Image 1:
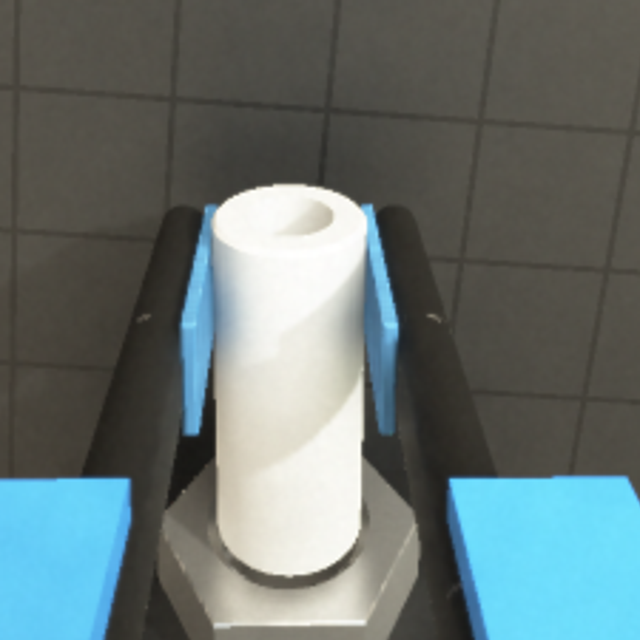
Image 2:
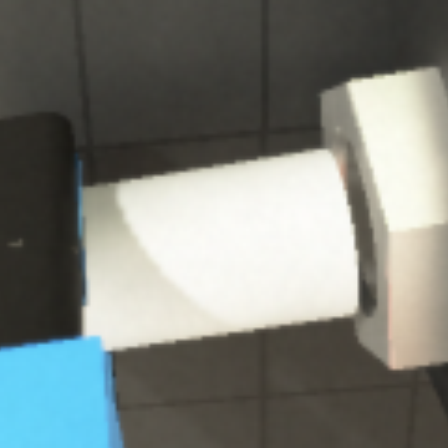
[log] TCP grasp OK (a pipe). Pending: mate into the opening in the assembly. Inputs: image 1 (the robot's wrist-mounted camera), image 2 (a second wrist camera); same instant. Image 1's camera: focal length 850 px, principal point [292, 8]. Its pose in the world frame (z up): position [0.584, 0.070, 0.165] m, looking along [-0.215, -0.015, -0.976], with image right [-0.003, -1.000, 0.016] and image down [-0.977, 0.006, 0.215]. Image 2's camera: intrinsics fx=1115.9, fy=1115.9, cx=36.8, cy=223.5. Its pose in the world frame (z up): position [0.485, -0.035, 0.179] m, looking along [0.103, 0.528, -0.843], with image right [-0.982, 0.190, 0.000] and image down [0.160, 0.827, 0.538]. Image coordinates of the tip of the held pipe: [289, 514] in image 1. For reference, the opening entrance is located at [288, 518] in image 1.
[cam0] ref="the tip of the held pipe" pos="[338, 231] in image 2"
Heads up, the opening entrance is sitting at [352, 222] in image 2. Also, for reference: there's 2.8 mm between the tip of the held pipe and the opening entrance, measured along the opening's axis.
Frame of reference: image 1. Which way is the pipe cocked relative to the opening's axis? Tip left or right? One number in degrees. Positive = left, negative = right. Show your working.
Tip at [289, 514]
50 mm back along its center line: [289, 272]
If it were straight, that would be at [288, 273]
The difference has a component of 1.0 px right
At about 5.72 px/mm, that's 1.0 / 5.72 = 0.2 mm
Its back end leans asin(0.2 / 50) = 0° that way
So: 0

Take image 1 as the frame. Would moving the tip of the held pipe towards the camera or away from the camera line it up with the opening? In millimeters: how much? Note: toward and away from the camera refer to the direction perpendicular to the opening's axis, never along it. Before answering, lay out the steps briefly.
Image 1: tip at [289, 514], opening at [288, 518]
Image 2: tip at [338, 231], opening at [352, 222]
Let g be the gap along the axis, d the offset away from image 1's camera, and s the offset to the right in image 1
s ≈ 0.1 mm
In image 1 it looks 0.6 mm out along the axis: 0.73 g + 0.69 d = 0.6
In image 2 it looks 2.4 mm out along the axis: 0.99 g + 0.14 d - 0.1 s = 2.4
Solving: g = 2.7 mm, d = -2.0 mm
So: away, 2.0 mm
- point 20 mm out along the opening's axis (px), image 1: [288, 427]
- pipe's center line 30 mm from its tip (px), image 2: [150, 260]
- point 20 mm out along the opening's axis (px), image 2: [228, 242]
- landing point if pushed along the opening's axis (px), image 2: [355, 228]
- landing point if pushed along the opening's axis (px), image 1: [289, 526]
